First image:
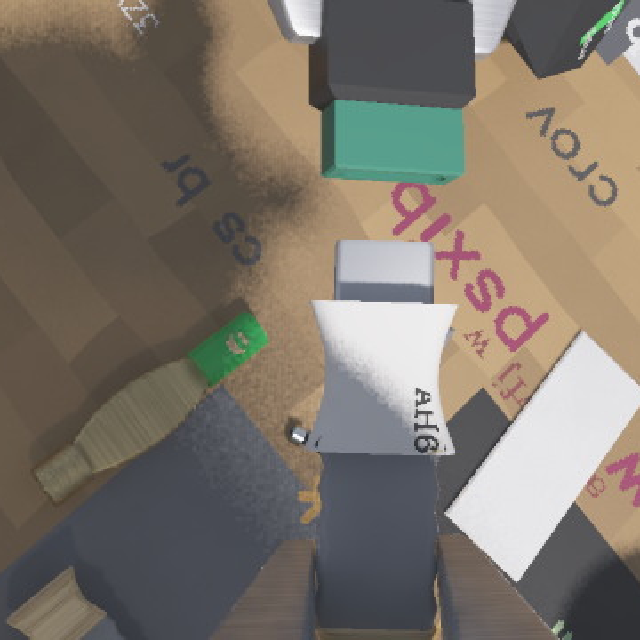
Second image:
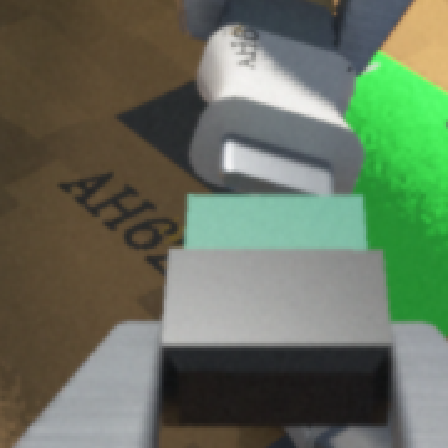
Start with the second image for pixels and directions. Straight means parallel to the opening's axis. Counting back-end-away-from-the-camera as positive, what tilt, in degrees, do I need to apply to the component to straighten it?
-7 degrees
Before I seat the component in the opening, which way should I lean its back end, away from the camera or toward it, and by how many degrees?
Toward the camera, by 7 degrees.
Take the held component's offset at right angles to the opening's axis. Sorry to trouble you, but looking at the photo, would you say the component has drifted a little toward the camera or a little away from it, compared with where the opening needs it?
away
